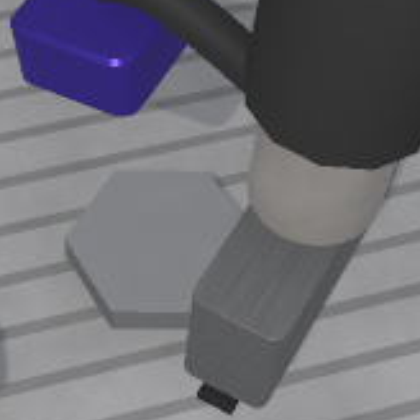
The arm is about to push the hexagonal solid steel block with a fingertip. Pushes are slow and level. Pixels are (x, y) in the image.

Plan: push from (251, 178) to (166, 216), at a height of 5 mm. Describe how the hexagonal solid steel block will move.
It slides, and turns counterclockwise by about 25° (seen from above).
